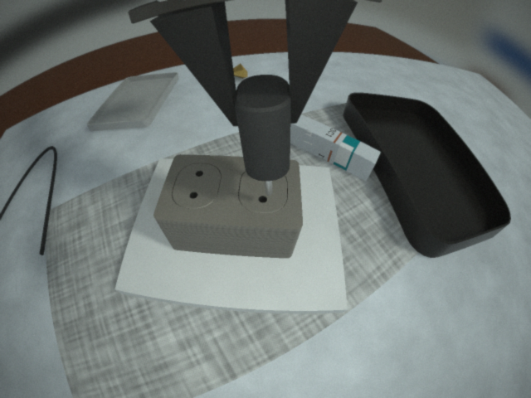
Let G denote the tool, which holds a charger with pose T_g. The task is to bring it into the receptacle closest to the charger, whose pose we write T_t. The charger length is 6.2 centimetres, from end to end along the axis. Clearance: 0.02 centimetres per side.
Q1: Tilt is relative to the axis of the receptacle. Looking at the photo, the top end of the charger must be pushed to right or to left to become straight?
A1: right
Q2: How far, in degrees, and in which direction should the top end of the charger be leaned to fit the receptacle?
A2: 6.2° to the right
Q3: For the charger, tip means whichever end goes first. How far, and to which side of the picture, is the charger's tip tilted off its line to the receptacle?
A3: 6.2° to the right
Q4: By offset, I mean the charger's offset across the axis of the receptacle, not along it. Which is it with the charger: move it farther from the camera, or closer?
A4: Move it farther from the camera, 3.4 mm.
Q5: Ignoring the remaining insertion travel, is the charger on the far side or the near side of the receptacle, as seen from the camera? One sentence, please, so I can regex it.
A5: It is on the near side.
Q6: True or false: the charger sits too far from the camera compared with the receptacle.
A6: False
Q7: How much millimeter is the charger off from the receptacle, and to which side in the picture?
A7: 3.3 mm to the right
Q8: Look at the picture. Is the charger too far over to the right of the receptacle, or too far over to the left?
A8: right
